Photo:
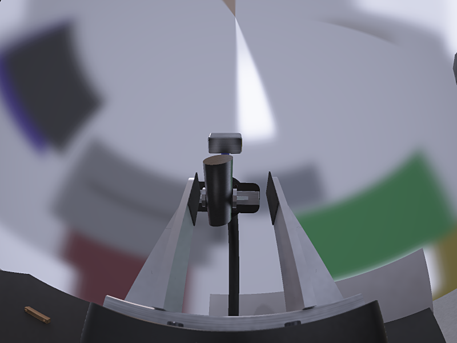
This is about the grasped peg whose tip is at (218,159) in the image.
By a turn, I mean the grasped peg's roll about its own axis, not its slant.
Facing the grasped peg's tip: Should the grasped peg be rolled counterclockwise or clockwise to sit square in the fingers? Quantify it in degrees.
22° clockwise
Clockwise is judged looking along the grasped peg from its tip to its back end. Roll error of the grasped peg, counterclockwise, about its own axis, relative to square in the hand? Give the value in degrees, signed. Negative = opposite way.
22
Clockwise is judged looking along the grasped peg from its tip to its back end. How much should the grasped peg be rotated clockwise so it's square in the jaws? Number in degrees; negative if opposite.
22
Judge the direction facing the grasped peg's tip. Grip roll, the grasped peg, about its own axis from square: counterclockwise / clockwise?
counterclockwise
